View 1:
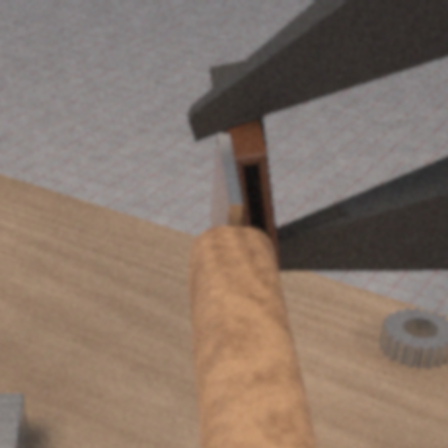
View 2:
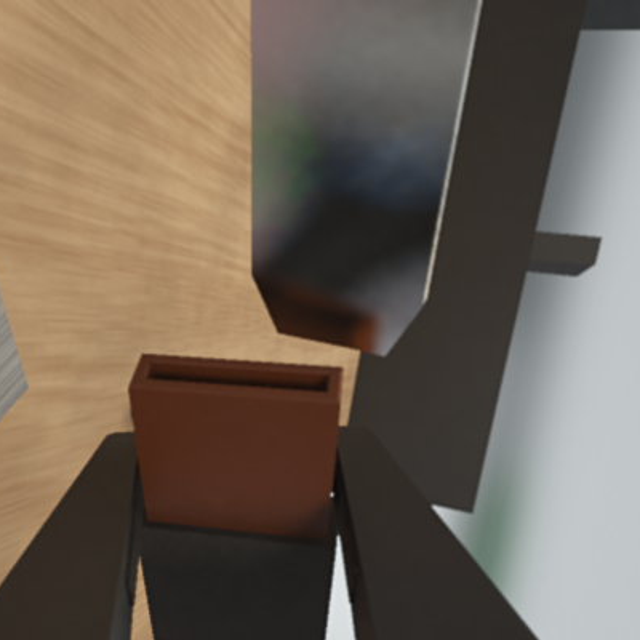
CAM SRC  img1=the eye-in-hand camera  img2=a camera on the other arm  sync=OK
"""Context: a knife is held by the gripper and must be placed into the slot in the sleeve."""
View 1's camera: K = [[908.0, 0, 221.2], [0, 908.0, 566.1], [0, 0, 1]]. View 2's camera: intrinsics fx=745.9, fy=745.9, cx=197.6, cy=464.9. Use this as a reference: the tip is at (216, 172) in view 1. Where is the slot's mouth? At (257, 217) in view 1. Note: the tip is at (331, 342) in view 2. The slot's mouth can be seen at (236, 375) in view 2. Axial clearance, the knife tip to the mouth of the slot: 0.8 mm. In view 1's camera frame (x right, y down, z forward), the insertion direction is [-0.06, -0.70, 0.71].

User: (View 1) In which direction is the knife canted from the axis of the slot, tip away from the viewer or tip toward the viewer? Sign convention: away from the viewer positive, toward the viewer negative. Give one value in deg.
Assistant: 0

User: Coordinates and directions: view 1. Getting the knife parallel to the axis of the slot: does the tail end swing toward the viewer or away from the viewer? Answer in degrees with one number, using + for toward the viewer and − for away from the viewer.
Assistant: 0

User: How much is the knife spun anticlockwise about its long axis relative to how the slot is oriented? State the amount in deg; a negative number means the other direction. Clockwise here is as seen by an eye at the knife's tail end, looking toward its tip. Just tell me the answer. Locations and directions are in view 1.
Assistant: -14

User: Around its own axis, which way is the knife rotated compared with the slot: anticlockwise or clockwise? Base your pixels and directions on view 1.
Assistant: clockwise

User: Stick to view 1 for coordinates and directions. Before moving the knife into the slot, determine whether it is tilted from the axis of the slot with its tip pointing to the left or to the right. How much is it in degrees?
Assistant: 0°

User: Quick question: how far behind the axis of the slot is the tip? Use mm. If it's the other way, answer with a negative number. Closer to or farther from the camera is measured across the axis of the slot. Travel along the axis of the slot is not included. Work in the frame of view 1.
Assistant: -11.2

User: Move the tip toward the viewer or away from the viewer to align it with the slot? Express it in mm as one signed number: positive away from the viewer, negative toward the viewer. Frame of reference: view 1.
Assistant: +11.2
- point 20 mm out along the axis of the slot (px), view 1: (266, 261)
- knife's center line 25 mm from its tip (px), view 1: (224, 227)
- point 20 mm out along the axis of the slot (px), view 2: (233, 220)
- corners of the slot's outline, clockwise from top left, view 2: (151, 360), (328, 372), (326, 390), (145, 377)
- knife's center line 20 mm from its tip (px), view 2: (344, 186)
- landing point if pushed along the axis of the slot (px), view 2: (330, 347)
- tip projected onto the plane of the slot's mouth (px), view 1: (216, 171)

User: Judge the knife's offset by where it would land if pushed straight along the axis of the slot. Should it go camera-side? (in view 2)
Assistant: Yes.

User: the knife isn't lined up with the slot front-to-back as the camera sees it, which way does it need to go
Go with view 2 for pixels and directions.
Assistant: forward, toward the camera
